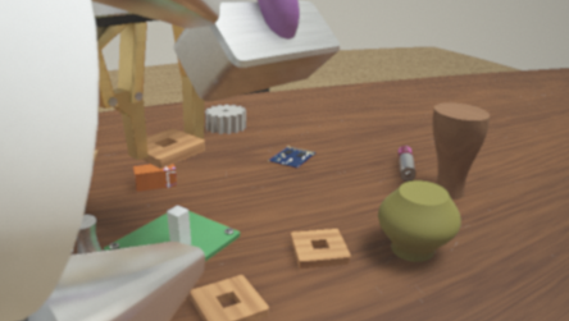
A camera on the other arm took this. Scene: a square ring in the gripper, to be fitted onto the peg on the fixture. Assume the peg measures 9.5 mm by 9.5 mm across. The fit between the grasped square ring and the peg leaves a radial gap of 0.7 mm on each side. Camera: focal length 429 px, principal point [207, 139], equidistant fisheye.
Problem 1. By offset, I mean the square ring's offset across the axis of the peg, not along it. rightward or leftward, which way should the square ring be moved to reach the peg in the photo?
rightward
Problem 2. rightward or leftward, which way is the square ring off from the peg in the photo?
leftward
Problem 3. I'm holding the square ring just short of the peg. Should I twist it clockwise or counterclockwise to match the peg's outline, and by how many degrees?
Counterclockwise, 8 degrees.
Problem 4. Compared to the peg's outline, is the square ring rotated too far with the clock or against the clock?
with
